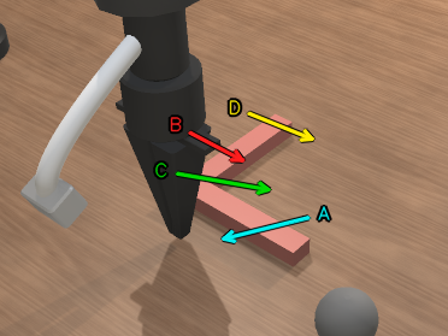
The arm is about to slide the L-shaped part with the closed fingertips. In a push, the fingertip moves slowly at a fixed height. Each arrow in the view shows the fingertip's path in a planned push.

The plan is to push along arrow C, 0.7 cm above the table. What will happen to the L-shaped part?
It slides along with almost no turn.
